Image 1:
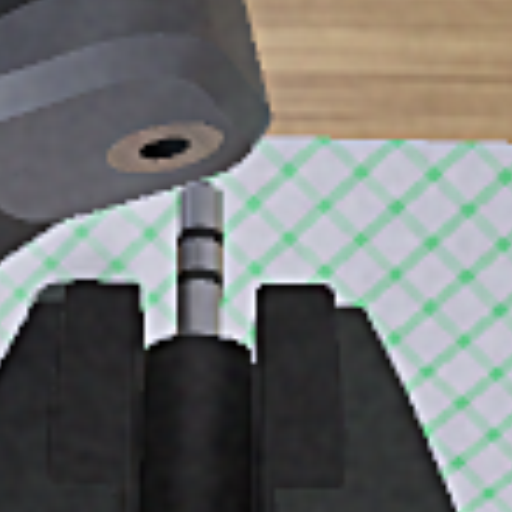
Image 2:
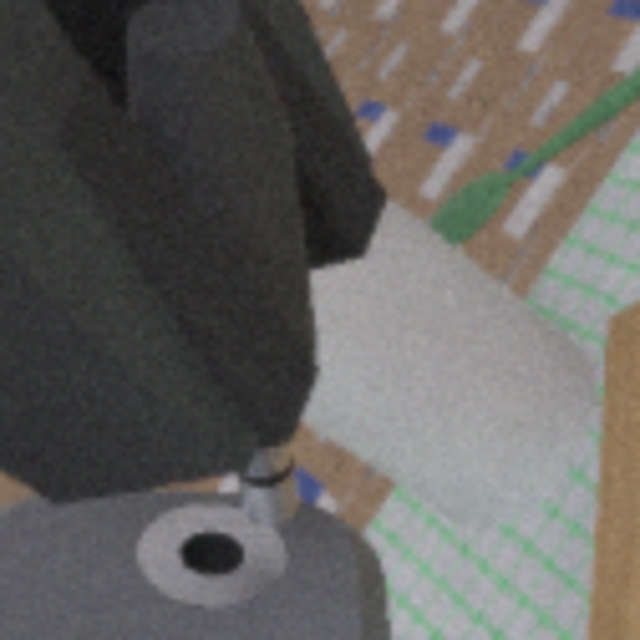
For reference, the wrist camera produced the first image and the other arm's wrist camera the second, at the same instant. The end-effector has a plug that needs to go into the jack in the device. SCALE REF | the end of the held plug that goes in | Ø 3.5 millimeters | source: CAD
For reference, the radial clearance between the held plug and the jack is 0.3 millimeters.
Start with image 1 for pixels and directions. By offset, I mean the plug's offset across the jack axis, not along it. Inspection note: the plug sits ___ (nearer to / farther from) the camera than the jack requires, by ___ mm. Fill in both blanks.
Farther from, 3.1 mm
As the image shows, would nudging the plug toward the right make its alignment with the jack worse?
Yes
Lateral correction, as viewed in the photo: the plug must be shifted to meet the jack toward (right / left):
Left
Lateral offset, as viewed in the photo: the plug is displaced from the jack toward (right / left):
Right
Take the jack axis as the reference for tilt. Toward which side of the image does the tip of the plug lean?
Right
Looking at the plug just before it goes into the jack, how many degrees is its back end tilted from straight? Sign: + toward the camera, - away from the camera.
+7°
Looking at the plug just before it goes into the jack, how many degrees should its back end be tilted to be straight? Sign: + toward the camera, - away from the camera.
-7°
